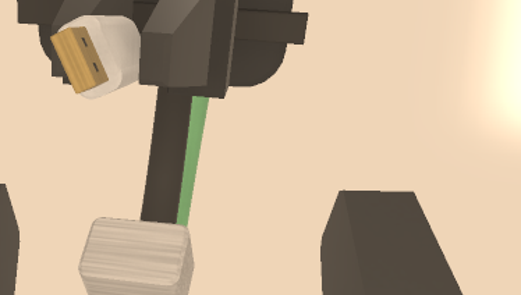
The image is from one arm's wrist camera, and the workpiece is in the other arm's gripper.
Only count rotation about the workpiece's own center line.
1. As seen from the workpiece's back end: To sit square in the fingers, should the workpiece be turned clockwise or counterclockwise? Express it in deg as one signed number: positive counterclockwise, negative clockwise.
29

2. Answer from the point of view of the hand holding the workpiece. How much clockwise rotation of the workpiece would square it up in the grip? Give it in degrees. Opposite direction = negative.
-29

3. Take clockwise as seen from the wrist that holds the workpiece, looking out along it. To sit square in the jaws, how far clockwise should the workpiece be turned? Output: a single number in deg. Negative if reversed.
-29

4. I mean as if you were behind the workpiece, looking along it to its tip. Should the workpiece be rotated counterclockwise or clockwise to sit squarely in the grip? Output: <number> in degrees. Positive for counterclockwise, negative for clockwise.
29
